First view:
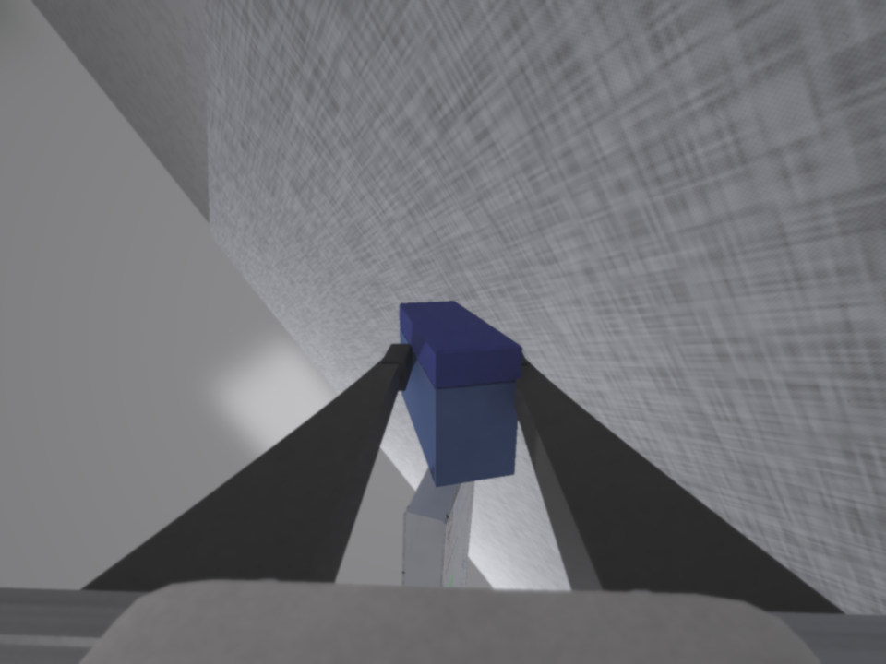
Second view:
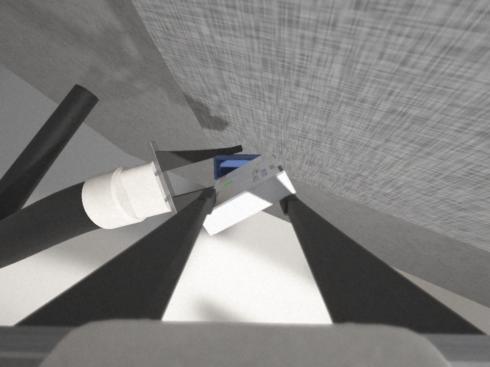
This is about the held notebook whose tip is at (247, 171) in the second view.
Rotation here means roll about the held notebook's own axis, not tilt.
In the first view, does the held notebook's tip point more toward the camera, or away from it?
toward

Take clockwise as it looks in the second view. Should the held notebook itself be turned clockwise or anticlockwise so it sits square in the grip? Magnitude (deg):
clockwise, 30 degrees
